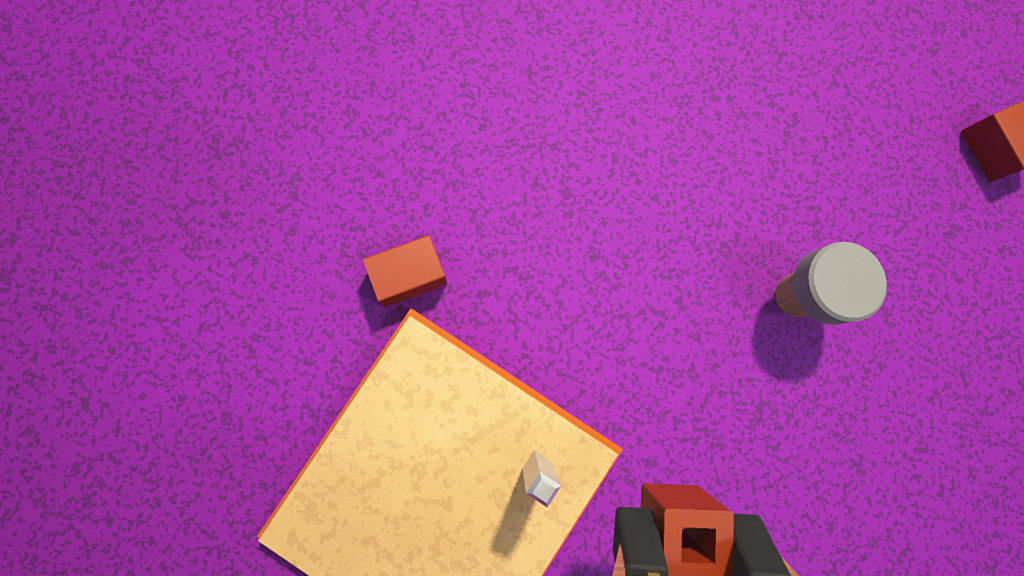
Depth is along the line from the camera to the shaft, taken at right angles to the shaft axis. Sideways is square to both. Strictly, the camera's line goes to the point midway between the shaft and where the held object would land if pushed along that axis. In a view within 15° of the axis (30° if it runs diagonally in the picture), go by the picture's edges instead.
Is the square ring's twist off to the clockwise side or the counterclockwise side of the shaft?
counterclockwise
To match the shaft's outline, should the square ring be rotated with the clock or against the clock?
with
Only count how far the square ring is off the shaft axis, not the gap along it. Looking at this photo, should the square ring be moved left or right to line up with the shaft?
It should be moved left.
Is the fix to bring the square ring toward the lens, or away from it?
Toward the lens, 19.2 mm.
